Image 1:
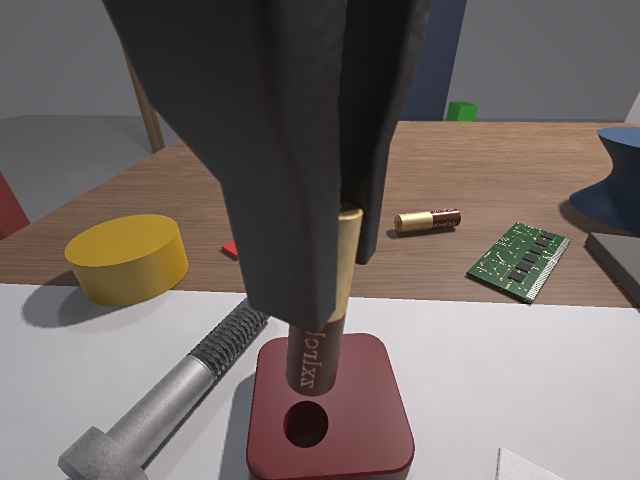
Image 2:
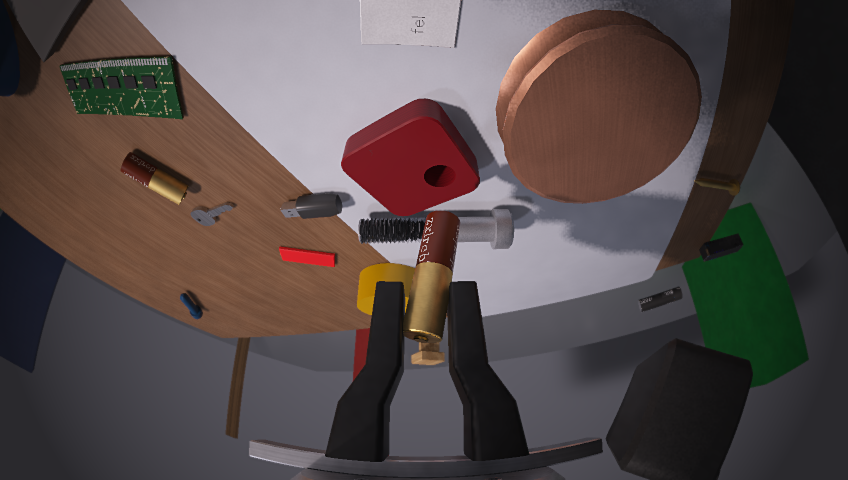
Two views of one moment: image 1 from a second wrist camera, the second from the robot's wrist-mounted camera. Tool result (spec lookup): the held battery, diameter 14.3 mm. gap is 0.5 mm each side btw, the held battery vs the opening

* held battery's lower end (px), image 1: (310, 375)
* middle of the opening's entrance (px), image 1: (305, 422)
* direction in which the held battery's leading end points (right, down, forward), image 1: [-0.10, 0.92, 0.39]
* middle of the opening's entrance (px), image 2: (439, 176)
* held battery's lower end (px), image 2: (443, 220)
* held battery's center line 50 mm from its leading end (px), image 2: (421, 337)
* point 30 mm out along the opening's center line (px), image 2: (442, 228)
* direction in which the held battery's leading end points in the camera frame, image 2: [0.18, -0.82, 0.55]
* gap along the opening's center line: 28 mm
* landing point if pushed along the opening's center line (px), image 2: (440, 172)
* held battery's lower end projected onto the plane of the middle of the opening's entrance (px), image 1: (312, 427)
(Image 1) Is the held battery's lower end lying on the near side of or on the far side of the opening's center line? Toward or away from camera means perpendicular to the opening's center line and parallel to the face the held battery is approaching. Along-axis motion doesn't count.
near side
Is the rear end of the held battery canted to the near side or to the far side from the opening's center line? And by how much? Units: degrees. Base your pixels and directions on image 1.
far side, 9°
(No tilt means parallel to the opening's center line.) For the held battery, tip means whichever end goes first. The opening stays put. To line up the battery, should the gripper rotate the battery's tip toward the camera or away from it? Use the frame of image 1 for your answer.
Rotate the tip 9° away from the camera.
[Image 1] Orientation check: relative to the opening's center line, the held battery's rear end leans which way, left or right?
right
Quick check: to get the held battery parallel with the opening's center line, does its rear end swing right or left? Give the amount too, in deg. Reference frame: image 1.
left, 6°
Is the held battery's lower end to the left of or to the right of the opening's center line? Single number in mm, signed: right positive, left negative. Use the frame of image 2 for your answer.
1
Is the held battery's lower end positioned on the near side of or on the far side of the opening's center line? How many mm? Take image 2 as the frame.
near side, 3 mm
